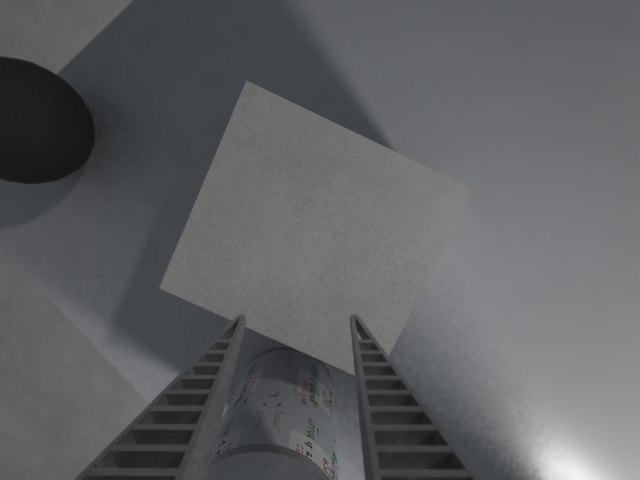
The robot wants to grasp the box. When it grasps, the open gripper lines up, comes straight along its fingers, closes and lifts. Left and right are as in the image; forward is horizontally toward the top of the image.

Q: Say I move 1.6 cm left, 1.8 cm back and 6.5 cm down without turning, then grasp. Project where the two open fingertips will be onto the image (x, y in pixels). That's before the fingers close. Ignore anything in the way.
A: [244, 311] and [314, 311]

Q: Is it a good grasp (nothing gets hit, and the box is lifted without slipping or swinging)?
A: No
